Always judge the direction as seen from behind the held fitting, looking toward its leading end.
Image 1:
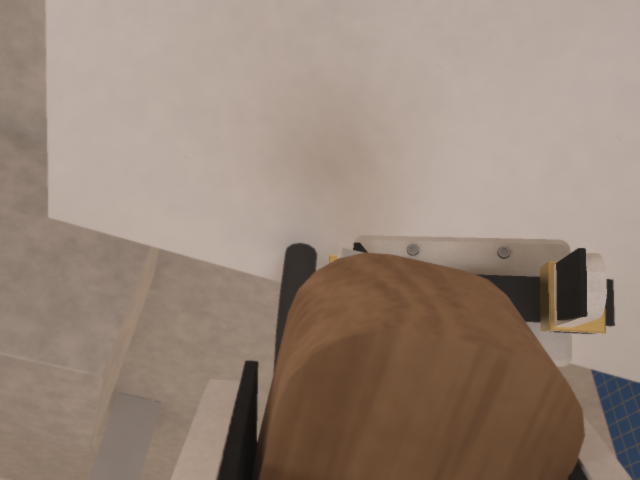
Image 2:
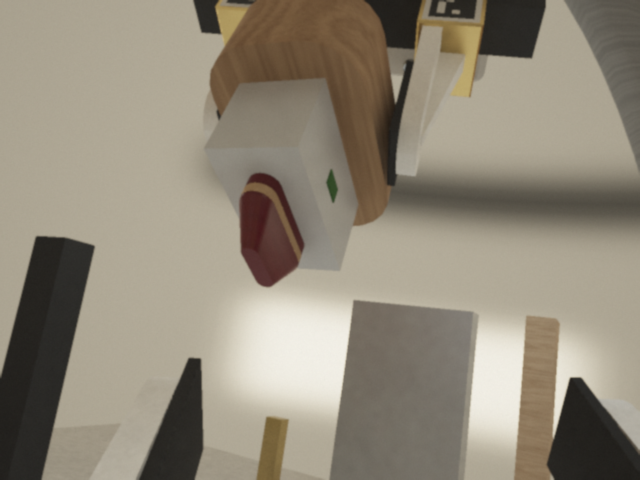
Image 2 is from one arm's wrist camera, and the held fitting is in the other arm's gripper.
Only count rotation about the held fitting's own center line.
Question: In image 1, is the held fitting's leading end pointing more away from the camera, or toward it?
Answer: Away

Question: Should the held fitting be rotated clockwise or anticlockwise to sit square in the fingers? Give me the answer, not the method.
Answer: Anticlockwise
